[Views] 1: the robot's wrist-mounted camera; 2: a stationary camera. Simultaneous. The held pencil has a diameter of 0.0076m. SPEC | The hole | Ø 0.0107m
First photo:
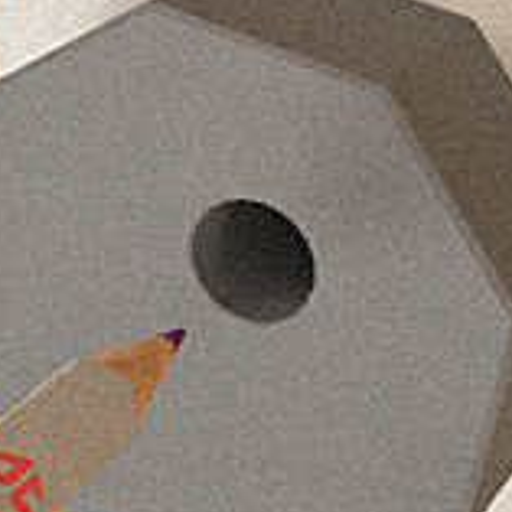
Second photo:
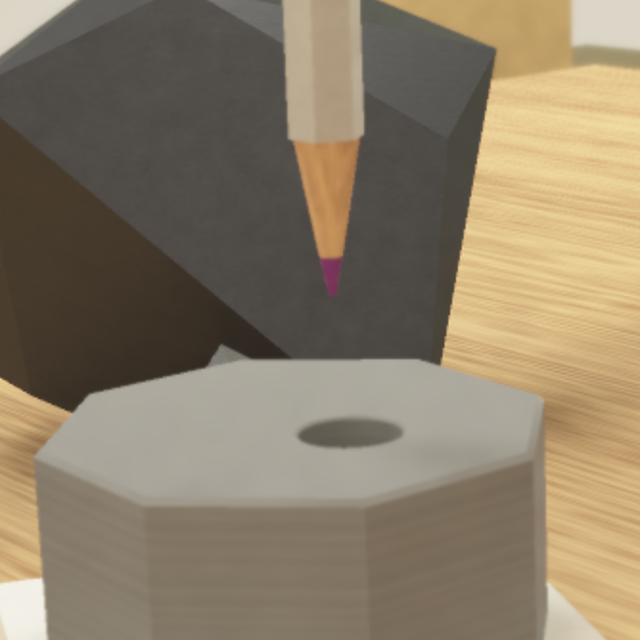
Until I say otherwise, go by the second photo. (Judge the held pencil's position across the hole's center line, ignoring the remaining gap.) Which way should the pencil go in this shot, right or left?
It should go right.
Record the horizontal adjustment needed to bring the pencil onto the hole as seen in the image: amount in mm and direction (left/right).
1.2 mm right
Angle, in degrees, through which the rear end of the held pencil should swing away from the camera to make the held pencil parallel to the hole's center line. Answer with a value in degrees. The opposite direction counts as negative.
0
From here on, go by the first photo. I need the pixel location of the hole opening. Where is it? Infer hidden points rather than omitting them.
(251, 262)
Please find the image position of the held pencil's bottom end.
(181, 332)
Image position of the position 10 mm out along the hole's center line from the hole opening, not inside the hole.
(204, 300)
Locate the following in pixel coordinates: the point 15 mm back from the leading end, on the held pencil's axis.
(100, 399)
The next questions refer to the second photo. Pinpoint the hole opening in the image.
(350, 431)
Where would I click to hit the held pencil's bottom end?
(332, 294)
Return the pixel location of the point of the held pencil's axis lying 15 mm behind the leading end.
(326, 146)
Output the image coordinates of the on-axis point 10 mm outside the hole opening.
(346, 336)
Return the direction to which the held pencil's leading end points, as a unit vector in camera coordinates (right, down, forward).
[0.03, 0.97, 0.24]
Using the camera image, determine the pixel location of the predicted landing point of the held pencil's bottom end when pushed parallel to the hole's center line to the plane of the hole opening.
(337, 432)
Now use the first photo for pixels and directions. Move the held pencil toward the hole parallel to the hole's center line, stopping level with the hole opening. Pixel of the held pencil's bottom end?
(249, 275)
